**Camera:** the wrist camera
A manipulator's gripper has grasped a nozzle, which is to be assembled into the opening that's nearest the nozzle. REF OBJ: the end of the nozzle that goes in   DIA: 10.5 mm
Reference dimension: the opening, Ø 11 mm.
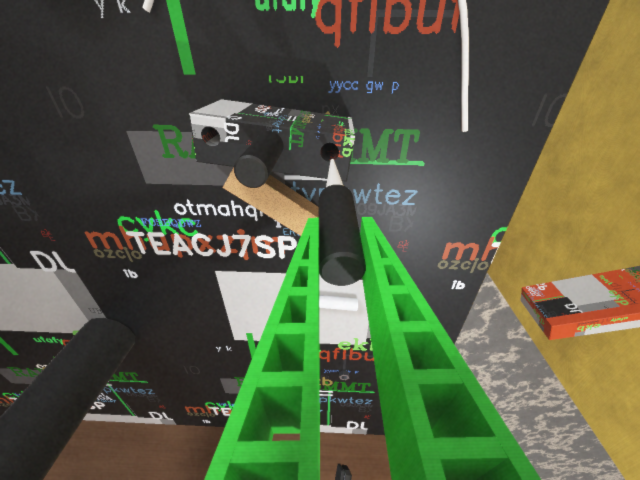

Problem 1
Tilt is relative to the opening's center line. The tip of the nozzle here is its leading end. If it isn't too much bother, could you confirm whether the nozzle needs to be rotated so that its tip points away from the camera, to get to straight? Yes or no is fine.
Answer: Yes
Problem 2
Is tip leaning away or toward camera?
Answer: toward
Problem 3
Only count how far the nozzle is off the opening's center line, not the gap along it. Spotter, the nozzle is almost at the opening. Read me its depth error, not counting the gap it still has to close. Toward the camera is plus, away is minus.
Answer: -2 mm
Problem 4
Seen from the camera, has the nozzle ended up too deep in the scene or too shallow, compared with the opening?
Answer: Too deep
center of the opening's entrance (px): (329, 152)
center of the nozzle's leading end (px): (332, 160)
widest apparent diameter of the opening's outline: 19 px
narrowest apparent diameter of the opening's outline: 19 px
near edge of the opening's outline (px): (330, 142)
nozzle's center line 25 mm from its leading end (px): (334, 181)
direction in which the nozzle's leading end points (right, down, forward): [-0.01, -0.64, 0.77]
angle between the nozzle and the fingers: 0°
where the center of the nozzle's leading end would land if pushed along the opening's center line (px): (332, 155)
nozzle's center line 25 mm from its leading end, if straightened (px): (331, 177)
